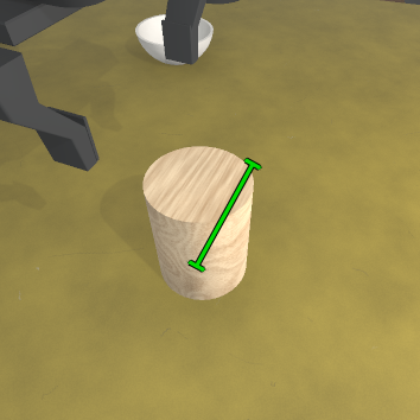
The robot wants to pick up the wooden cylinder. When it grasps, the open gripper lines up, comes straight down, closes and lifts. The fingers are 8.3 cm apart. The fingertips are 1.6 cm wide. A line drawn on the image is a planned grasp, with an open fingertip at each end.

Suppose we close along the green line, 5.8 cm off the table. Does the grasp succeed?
Yes.
